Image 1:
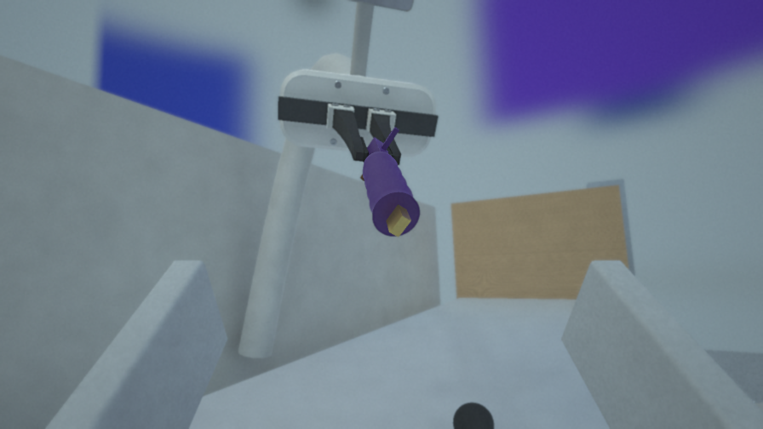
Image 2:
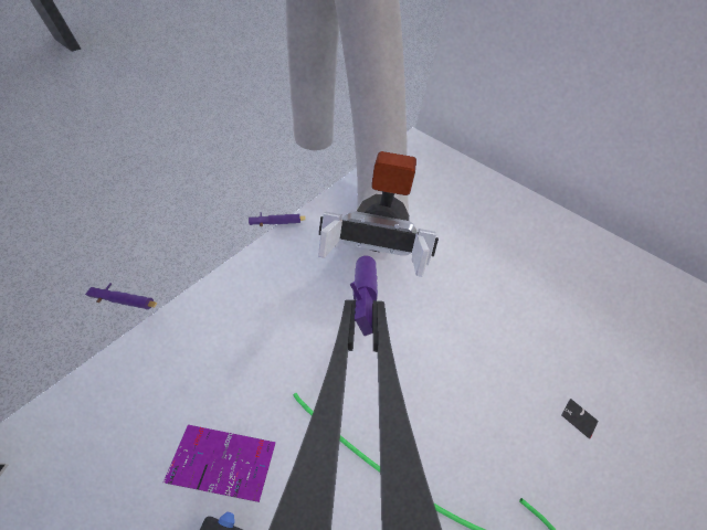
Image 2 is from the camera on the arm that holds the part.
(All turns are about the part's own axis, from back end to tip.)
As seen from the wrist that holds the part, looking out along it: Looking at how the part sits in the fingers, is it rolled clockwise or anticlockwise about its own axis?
Anticlockwise

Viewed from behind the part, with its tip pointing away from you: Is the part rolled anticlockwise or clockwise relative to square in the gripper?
Anticlockwise

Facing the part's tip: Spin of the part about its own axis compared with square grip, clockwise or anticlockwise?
Clockwise

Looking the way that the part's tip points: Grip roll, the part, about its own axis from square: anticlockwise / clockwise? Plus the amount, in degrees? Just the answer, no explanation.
Anticlockwise, 27°
